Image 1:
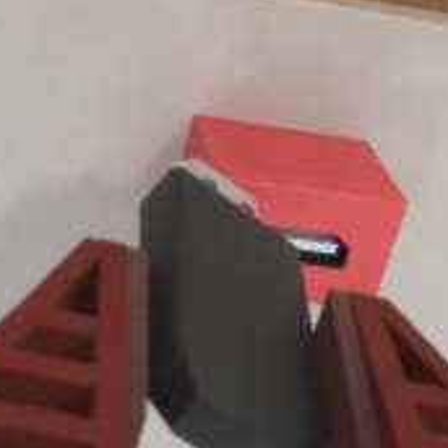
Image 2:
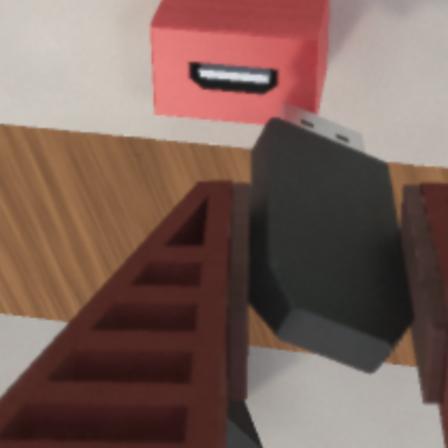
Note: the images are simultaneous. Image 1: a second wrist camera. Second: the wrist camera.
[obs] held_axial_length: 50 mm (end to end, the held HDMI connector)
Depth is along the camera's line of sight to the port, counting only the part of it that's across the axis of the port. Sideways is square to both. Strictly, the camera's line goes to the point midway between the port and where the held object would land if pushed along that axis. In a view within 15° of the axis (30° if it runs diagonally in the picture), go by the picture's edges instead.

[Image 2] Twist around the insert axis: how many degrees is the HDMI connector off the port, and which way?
24.7°, clockwise
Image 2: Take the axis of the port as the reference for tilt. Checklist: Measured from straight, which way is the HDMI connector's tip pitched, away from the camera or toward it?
The tip is pitched 5.5° away from the camera.
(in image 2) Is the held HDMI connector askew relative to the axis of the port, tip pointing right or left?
left
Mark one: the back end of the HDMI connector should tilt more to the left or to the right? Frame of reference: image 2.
left
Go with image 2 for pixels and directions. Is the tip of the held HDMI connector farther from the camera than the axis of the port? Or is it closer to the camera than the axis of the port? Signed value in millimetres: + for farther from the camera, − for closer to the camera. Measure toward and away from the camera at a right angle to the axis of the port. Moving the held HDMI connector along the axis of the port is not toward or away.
4.4
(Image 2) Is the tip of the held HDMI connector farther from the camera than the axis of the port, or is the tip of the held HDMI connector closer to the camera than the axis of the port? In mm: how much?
farther, 4.4 mm
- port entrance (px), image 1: (299, 247)
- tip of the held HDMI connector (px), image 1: (216, 190)
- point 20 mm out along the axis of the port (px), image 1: (340, 330)
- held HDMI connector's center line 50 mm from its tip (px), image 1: (237, 446)
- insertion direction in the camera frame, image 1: [-0.12, -0.40, 0.91]
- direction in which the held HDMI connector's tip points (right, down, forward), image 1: [0.04, -0.43, 0.90]
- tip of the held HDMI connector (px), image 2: (317, 128)
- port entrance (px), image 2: (233, 78)
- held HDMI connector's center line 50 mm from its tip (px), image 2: (333, 340)
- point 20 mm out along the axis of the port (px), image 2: (209, 151)
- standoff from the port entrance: 1.1 mm
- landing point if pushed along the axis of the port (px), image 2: (318, 124)
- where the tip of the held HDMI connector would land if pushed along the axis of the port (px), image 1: (215, 186)
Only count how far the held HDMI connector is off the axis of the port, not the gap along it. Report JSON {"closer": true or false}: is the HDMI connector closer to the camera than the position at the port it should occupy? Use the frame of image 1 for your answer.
{"closer": true}
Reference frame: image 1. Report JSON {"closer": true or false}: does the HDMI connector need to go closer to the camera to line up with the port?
{"closer": false}
